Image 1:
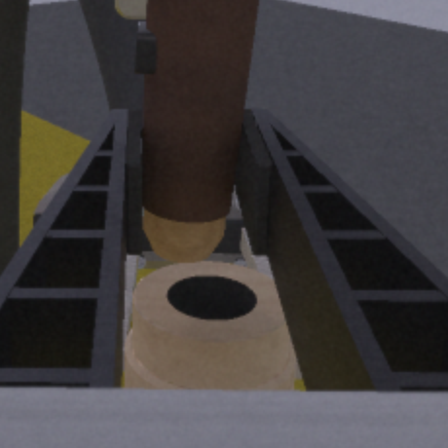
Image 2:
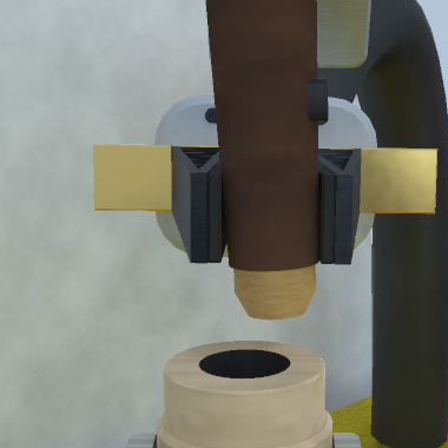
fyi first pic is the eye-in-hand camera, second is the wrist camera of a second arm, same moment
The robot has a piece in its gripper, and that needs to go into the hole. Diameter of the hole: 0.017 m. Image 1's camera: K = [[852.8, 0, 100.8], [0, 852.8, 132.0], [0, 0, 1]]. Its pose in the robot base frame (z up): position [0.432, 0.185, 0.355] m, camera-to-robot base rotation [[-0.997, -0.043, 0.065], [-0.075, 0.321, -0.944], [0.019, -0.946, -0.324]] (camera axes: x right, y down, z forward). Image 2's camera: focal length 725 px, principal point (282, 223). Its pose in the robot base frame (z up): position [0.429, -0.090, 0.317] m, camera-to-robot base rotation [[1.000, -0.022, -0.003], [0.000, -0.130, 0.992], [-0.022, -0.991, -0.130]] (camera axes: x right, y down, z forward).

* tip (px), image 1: (181, 249)
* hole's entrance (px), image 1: (211, 296)
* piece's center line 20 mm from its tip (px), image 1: (190, 148)
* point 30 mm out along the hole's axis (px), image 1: (218, 148)
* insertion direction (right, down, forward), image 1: [0.00, 0.95, 0.32]
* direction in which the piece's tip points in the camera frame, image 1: [-0.04, 0.95, 0.32]
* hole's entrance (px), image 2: (244, 363)
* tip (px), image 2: (276, 312)
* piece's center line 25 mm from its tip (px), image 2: (269, 176)
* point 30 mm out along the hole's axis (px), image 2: (243, 202)
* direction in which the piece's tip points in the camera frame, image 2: [0.05, 0.99, 0.13]
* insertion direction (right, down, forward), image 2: [0.00, 0.99, 0.13]
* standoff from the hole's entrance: 10 mm
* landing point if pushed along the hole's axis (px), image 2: (276, 363)
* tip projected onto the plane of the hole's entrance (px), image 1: (180, 295)
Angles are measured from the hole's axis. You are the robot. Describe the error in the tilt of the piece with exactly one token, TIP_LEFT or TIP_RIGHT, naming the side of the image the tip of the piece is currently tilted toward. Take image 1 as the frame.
TIP_LEFT
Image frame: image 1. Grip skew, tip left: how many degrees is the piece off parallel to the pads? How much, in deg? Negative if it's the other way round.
3
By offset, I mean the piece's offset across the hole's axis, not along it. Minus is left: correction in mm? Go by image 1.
6 mm
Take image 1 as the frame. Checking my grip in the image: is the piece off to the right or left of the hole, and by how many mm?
Left, 6 mm
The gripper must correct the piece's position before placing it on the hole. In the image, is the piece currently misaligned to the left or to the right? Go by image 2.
To the right
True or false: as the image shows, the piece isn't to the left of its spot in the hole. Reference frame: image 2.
True
